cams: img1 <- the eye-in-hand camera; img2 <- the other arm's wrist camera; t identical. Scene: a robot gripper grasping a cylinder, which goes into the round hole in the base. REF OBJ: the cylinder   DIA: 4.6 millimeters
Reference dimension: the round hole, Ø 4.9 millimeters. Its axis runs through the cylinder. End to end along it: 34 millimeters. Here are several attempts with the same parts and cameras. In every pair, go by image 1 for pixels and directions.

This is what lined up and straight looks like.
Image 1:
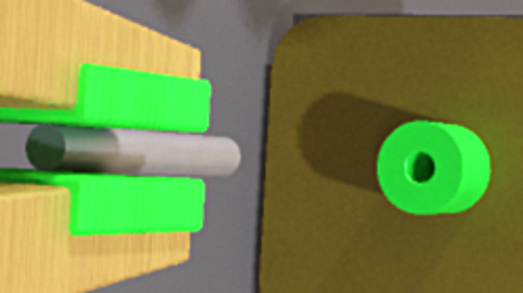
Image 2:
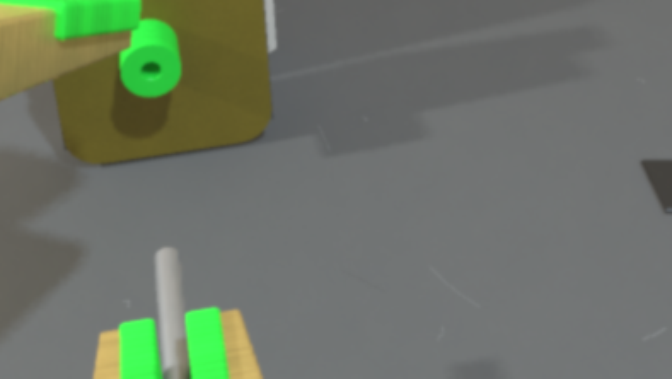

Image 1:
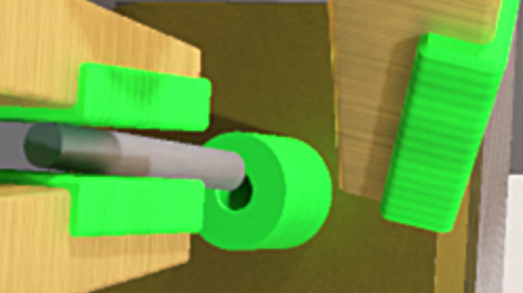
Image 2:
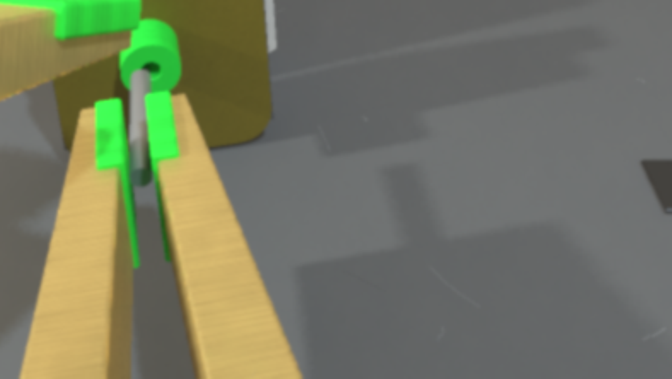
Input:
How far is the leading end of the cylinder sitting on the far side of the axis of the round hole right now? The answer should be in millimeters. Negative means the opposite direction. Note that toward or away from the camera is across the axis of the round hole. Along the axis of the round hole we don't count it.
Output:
-3.3

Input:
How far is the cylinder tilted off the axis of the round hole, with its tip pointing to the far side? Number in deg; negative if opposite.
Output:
-1.4
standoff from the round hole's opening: 7.6 mm

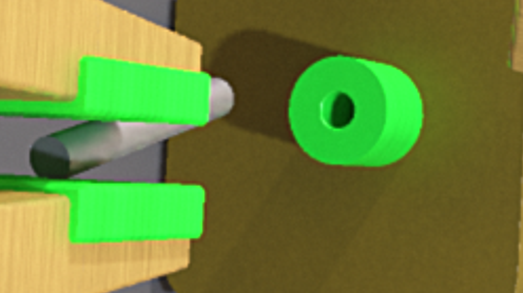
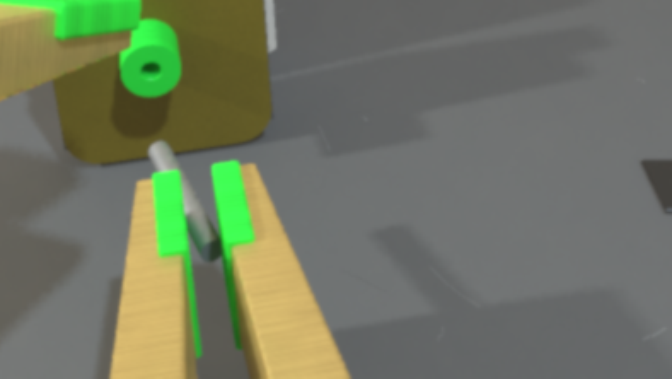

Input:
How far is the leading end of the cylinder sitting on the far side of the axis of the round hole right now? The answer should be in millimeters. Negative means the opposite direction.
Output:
3.3

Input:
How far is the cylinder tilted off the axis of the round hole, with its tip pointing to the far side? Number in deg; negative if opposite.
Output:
3.5
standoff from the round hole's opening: 26.2 mm

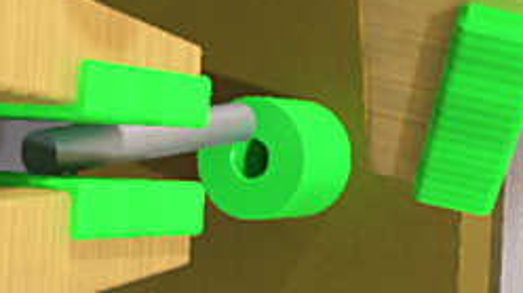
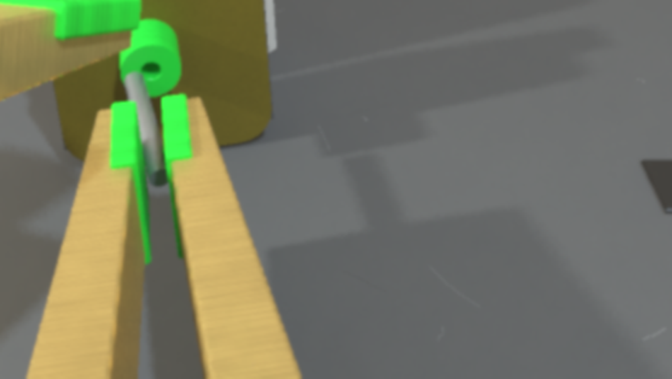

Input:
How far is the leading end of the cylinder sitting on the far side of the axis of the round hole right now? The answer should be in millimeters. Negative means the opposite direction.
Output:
0.5

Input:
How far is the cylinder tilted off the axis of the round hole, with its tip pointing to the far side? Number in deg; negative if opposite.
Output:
-4.2
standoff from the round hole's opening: 1.9 mm
